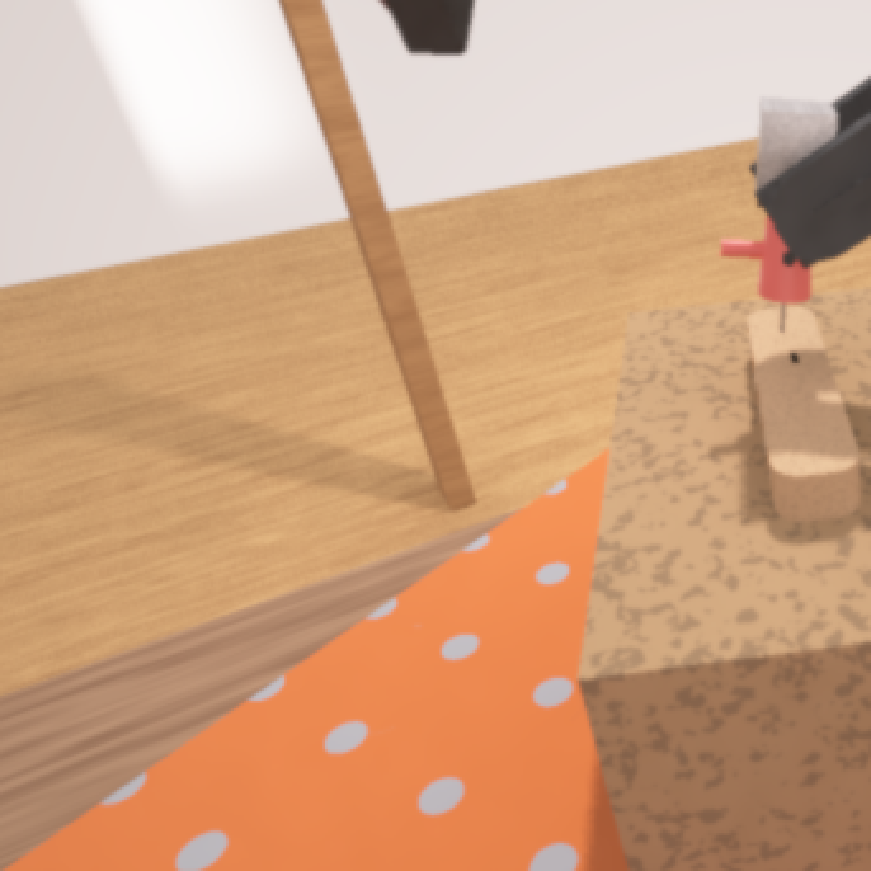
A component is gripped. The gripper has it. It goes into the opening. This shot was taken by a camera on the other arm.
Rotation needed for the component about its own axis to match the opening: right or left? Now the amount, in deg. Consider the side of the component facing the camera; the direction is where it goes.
Unclear from this view: somewhere between 39 degrees left and 12 degrees right. A closer look or another angle would help.
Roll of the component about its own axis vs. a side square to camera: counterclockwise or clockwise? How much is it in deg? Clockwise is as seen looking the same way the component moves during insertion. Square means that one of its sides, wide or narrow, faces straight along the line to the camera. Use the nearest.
Unclear from this view: probably between 27 degrees clockwise and 23 degrees counterclockwise. A closer look or another angle would help.
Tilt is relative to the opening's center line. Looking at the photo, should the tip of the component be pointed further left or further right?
It should be pointed further right.
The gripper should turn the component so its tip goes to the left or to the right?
So the tip goes to the right.
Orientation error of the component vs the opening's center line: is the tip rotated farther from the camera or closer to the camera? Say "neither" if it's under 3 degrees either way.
neither
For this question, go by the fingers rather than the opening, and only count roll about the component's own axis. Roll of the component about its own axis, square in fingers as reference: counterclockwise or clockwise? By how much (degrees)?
Hard to tell from this view: somewhere between 46 degrees clockwise and 4 degrees counterclockwise. I'd look again from closer, or from another side.
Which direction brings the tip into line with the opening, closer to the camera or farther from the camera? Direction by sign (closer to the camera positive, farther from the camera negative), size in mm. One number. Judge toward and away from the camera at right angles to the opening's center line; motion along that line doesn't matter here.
2.2
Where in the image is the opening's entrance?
(794, 357)
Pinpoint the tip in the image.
(781, 328)
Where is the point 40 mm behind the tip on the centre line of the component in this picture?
(794, 144)
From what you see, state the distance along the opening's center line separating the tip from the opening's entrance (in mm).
6.2 mm
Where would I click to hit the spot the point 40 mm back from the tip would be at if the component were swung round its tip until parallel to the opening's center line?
(766, 145)
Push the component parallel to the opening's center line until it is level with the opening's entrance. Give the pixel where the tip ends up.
(783, 354)
